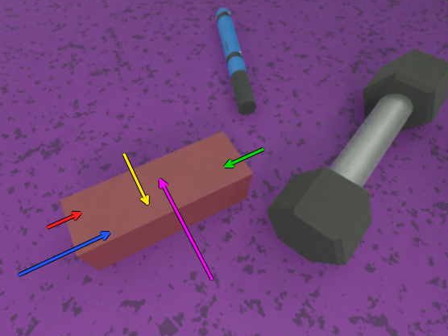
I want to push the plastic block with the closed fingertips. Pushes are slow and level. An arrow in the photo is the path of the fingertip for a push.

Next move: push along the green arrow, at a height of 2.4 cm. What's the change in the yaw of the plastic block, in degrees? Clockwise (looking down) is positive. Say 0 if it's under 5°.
0
